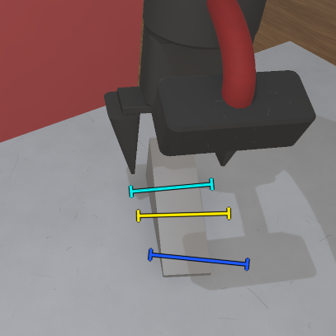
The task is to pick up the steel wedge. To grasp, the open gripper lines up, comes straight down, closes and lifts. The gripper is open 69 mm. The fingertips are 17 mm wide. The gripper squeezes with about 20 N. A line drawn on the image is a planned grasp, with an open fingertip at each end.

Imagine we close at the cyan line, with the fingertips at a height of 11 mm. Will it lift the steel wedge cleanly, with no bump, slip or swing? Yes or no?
Yes
